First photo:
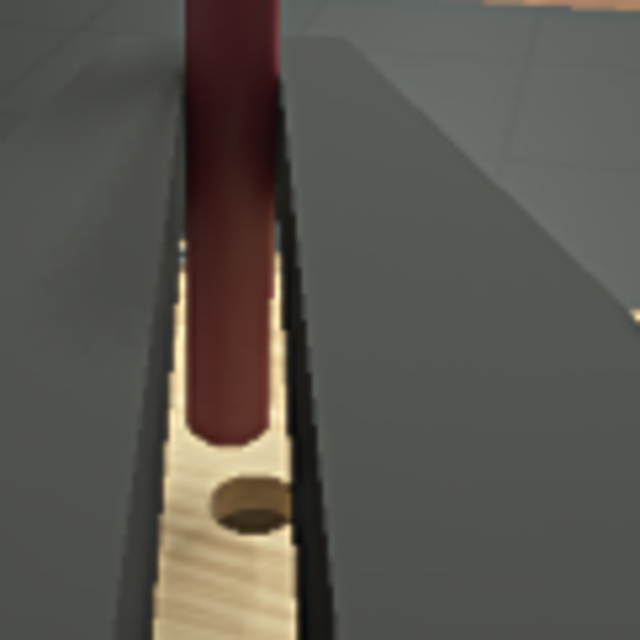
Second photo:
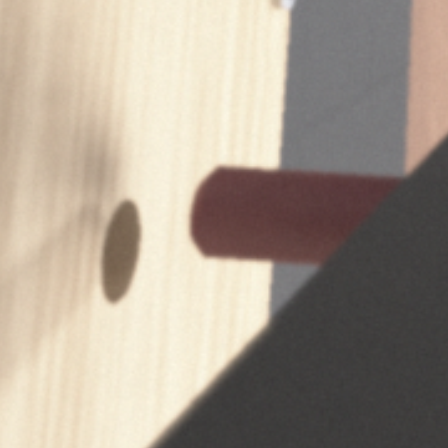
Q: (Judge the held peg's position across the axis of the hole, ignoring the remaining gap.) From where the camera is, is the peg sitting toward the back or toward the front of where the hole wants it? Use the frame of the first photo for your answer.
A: back
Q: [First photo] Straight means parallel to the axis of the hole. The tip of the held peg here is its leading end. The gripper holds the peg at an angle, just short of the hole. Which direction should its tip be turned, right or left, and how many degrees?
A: Right, 2 degrees
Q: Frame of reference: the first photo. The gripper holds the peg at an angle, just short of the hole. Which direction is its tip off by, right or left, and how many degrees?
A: Left, 2 degrees
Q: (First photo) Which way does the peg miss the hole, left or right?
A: left
